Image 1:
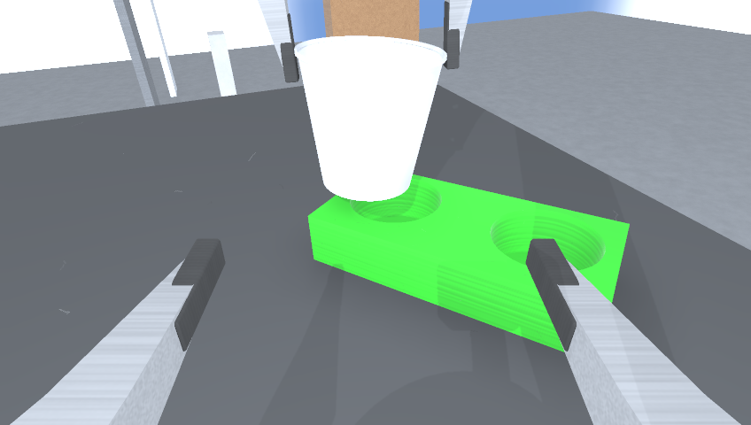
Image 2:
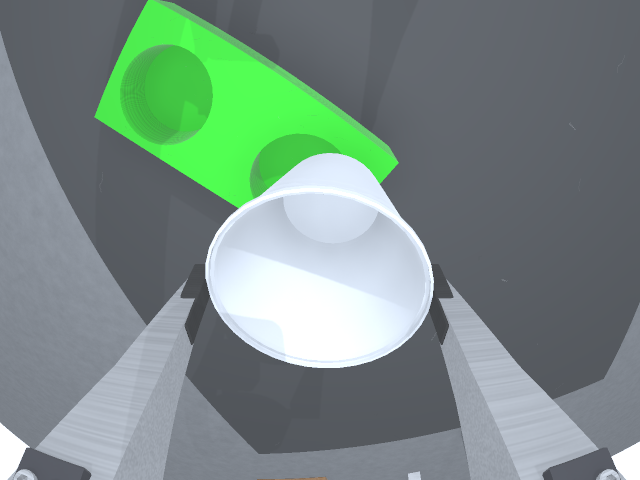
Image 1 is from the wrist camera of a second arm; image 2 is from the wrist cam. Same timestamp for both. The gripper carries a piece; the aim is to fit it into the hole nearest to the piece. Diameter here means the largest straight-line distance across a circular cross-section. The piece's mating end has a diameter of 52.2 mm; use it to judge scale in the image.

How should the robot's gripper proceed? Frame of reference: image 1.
Tilt the piece's rear end 4 deg to the left, pivoting on its leading end. Shift the piece 17 mm to the right and 4 mm toward the viewer. Then slide it straight in.
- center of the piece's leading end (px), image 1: (366, 179)
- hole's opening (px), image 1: (395, 197)
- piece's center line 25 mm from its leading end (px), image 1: (367, 140)
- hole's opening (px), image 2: (300, 183)
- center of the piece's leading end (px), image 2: (331, 201)
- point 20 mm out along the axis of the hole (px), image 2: (297, 199)
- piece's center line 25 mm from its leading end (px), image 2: (327, 224)
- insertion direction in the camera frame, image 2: [0.02, -0.54, 0.84]
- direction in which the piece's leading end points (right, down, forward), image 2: [0.10, -0.53, 0.84]
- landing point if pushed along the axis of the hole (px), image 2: (330, 192)
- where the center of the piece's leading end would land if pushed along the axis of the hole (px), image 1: (367, 195)
